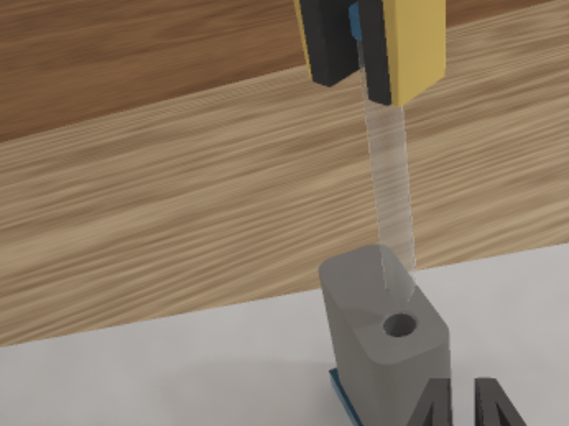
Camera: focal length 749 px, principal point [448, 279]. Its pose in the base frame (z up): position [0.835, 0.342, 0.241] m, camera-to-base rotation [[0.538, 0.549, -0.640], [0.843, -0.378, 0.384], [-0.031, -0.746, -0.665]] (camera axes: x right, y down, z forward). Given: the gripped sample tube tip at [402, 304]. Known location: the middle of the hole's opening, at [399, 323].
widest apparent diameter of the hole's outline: 33 px
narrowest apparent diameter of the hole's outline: 23 px
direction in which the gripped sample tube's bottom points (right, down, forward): [0.03, 0.75, 0.66]
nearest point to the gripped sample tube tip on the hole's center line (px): [398, 309]
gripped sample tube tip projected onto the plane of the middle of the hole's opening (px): [404, 318]
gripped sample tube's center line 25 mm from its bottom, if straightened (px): [396, 244]
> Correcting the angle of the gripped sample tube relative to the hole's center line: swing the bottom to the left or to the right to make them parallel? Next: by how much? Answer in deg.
0 degrees
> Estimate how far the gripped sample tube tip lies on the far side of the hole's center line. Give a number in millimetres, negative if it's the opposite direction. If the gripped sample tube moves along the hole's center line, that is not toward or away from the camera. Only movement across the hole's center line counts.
2
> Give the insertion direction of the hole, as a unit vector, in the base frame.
[0.00, 0.00, -1.00]
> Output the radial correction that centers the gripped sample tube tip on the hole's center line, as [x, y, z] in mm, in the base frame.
[1.1, -2.4, 0.0]
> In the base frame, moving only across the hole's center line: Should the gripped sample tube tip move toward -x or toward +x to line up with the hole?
+x
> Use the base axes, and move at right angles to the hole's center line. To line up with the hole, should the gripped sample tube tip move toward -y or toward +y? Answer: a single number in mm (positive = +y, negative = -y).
-2
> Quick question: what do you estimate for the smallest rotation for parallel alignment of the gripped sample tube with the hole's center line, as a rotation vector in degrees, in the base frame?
[0, 0, 0]
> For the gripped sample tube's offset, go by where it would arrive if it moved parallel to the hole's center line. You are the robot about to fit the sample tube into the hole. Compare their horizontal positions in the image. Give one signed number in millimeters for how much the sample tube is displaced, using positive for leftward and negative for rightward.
-2 mm
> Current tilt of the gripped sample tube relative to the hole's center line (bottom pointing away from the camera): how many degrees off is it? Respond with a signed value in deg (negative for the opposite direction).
0
